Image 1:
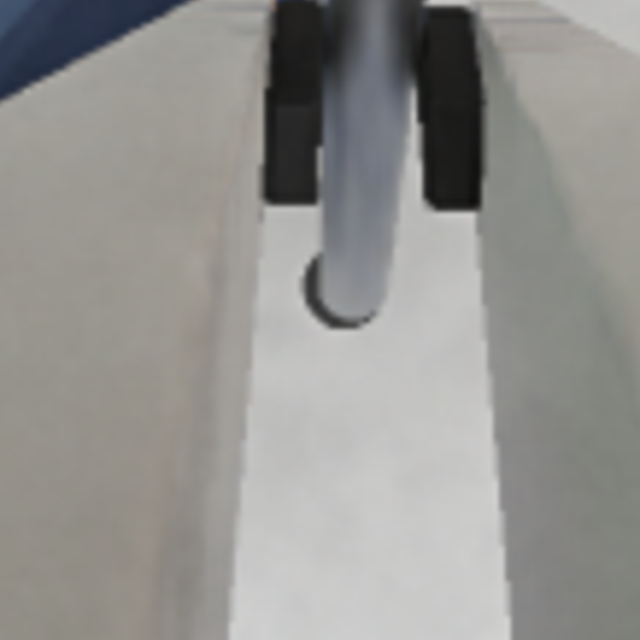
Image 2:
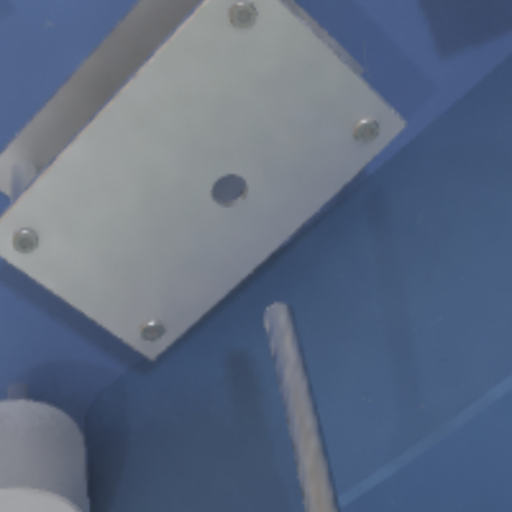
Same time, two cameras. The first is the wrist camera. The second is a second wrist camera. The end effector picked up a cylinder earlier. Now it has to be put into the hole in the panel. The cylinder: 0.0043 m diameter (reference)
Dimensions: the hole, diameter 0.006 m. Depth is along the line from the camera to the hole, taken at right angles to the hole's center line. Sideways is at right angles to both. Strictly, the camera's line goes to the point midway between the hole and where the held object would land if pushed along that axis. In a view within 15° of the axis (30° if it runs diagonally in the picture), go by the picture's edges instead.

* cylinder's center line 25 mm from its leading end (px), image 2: [314, 470]
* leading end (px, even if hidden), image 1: [353, 286]
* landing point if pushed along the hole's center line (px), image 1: [324, 256]
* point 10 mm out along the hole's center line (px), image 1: [354, 297]
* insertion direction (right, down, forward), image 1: [-0.08, 0.17, 0.98]
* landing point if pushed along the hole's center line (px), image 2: [236, 202]
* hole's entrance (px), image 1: [344, 286]
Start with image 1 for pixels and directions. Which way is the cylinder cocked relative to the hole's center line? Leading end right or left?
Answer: right
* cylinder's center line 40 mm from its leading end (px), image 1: [369, 84]
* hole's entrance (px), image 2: [229, 190]
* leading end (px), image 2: [277, 309]
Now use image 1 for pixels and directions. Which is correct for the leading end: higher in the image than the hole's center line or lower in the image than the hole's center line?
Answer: higher
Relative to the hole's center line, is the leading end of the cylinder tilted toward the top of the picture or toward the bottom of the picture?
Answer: down
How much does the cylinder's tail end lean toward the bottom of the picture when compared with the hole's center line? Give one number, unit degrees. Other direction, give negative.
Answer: -17.3
